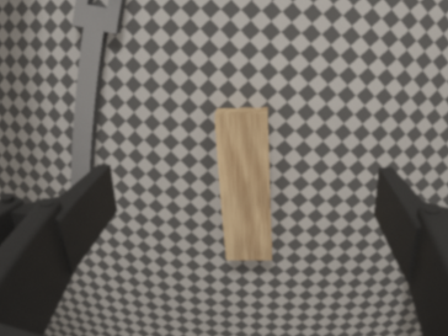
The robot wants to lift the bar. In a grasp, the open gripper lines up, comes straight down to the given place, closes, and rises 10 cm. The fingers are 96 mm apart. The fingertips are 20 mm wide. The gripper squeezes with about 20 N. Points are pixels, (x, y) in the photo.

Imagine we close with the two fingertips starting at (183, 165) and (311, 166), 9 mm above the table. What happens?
It's held firmly, and lifts cleanly.
